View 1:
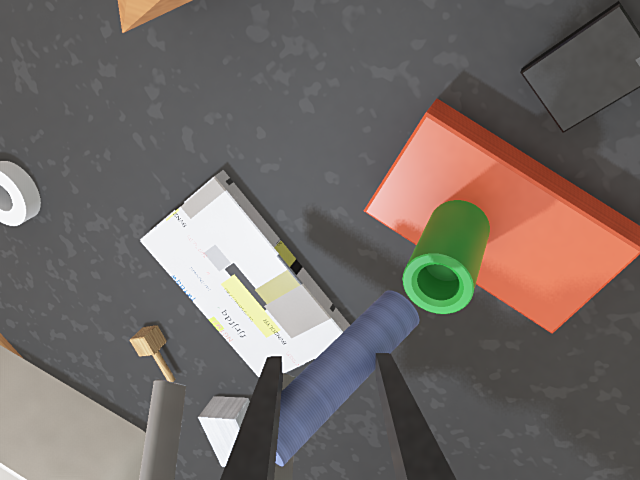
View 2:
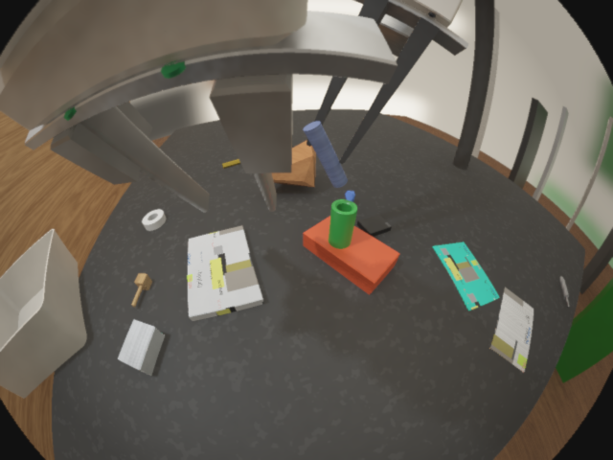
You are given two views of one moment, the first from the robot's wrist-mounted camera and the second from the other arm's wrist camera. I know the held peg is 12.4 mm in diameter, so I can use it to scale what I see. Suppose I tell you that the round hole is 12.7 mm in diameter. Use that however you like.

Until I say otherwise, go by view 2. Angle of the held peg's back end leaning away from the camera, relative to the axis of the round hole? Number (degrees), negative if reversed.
-13

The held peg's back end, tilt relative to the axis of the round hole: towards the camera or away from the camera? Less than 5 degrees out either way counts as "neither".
towards

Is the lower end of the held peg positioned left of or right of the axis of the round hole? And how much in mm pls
left, 5.9 mm

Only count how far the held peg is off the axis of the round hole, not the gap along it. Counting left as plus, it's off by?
5.9 mm

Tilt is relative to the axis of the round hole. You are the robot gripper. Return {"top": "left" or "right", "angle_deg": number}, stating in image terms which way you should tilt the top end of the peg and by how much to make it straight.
{"top": "right", "angle_deg": 25}

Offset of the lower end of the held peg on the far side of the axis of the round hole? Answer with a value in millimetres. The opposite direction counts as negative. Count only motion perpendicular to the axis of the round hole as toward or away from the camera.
3.8

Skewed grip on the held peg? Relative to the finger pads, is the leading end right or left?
right

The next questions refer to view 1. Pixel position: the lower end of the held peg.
(400, 308)

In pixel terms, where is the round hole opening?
(437, 285)

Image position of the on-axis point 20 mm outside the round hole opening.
(422, 324)

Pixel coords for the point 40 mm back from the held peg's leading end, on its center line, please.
(296, 413)

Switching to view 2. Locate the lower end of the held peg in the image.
(340, 182)

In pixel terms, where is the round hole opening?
(344, 206)

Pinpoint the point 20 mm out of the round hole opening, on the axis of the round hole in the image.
(347, 184)

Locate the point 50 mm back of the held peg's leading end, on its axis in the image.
(311, 126)

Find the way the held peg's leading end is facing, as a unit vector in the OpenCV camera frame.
[0.46, 0.61, 0.64]

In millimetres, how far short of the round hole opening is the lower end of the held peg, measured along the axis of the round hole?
19.2 mm

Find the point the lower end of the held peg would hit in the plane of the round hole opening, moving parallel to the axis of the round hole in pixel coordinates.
(337, 202)

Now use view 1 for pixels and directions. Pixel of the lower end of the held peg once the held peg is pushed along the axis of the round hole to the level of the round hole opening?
(416, 272)
